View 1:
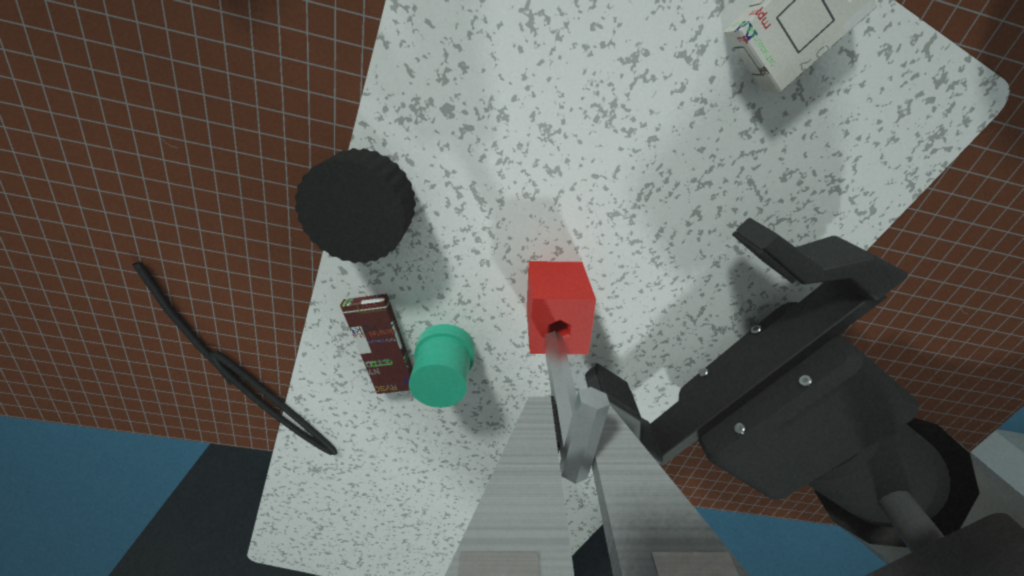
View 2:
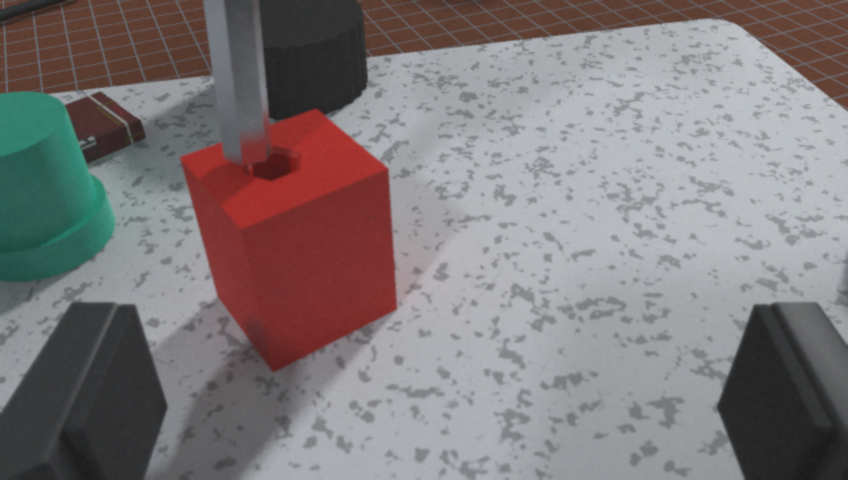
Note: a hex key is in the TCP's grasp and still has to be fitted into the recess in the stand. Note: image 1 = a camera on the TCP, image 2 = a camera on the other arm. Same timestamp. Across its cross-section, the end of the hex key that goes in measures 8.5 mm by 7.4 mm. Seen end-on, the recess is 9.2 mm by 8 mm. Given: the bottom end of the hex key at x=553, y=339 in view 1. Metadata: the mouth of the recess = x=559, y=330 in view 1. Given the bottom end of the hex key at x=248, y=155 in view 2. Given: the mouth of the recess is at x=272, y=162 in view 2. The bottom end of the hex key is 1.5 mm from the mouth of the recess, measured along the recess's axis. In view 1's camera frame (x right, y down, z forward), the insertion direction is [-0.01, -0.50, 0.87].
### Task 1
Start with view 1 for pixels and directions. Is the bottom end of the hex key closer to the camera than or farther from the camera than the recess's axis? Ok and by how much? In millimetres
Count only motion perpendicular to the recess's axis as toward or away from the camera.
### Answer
Farther, 2.7 mm
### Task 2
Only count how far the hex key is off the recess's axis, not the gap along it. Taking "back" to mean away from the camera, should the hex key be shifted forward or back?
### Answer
forward
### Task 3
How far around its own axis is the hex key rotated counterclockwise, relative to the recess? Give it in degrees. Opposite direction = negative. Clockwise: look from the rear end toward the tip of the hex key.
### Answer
-7
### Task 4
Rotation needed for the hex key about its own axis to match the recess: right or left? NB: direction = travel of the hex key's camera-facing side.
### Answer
Left
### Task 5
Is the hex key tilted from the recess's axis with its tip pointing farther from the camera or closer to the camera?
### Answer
Farther
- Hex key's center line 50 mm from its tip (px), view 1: x=569, y=426
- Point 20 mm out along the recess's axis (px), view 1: x=565, y=361
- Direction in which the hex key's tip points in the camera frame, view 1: [-0.01, -0.42, 0.91]
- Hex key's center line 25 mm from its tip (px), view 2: x=233, y=16
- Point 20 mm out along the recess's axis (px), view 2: x=254, y=58
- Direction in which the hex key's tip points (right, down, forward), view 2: [-0.05, 0.80, 0.60]
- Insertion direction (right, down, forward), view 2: [0.02, 0.77, 0.64]
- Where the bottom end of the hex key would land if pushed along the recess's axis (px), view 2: x=249, y=163
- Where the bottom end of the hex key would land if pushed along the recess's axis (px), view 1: x=552, y=336
